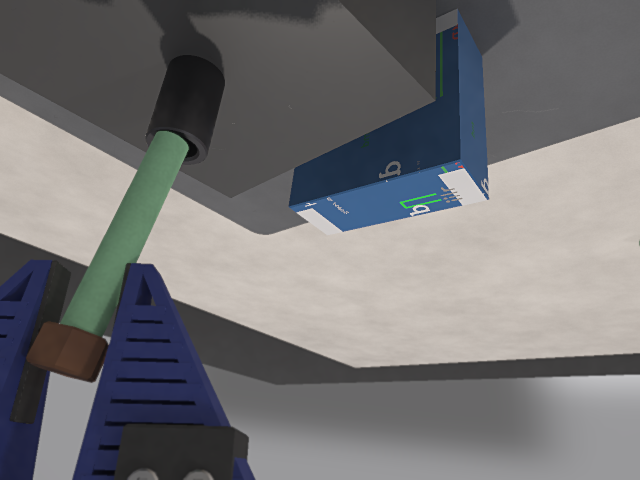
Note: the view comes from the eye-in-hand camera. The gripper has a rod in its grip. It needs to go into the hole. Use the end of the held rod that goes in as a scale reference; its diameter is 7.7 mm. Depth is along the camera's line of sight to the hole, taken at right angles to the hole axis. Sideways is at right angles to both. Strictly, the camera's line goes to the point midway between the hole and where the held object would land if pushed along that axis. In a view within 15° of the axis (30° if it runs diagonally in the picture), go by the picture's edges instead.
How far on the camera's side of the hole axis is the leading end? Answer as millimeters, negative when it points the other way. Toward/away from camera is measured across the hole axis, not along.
2.7

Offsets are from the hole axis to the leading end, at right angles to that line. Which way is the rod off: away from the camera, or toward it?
toward

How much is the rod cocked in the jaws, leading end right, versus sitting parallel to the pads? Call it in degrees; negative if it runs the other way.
13

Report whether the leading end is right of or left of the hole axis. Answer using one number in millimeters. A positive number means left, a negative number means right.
1.3

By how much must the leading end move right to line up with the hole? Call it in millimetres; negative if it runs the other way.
1.3
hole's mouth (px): [176, 148]
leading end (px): [171, 142]
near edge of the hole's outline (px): [179, 137]
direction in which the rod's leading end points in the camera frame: [0.24, -0.86, 0.44]
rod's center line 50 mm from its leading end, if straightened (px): [106, 364]
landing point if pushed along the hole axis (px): [172, 140]
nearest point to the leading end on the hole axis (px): [175, 150]
